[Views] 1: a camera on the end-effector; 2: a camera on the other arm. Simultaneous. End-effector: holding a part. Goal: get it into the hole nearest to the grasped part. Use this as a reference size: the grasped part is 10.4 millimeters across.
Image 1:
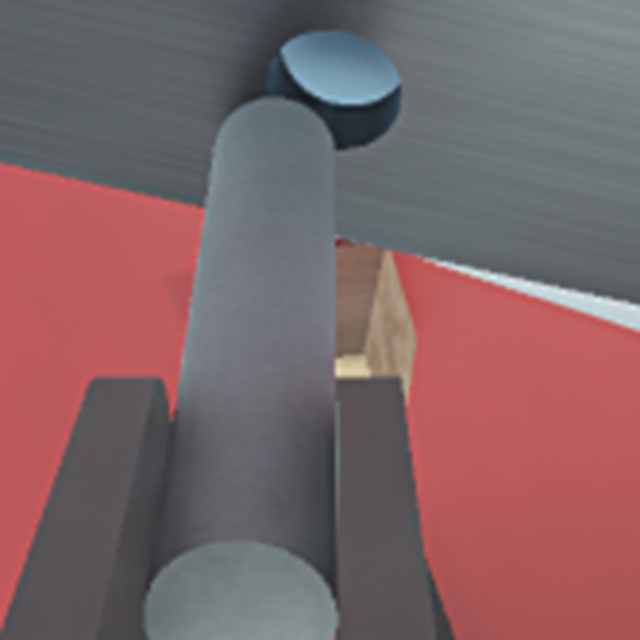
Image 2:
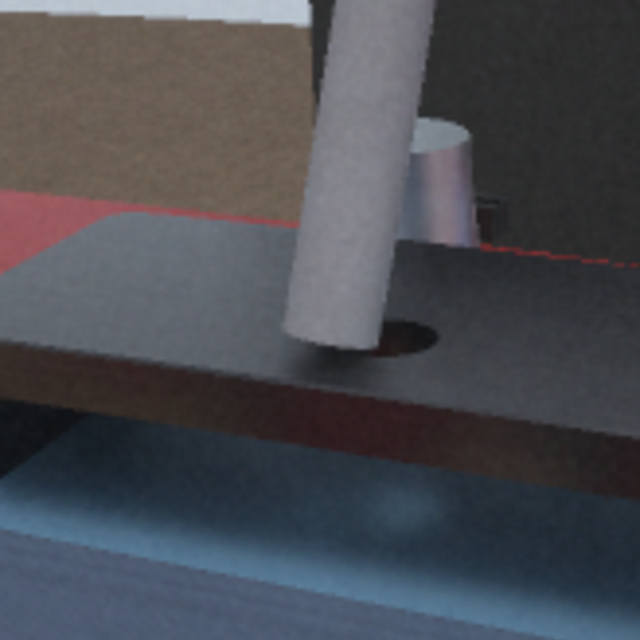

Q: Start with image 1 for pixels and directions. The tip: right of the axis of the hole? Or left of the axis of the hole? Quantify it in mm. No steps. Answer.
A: Left, 3 mm
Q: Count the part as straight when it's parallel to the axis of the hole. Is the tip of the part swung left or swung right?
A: It's swung left.
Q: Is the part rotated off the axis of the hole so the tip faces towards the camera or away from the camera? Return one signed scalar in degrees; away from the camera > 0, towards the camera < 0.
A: 14.4
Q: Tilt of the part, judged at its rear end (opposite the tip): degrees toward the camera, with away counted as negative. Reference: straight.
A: 14.4°
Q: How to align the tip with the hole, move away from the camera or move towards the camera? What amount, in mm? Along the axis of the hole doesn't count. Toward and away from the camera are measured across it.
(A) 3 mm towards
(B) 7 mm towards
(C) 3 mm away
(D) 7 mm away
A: B
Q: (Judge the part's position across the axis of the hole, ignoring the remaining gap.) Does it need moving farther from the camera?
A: No.
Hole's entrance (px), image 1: (334, 91)
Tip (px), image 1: (274, 156)
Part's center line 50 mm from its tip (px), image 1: (251, 470)
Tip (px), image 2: (330, 336)
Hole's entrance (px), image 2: (386, 337)
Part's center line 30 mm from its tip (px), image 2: (376, 59)
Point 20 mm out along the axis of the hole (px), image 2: (382, 161)
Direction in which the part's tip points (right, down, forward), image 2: [-0.14, 0.95, 0.27]
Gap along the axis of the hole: 2 mm
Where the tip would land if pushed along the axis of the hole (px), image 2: (330, 352)
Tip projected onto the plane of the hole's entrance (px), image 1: (278, 144)
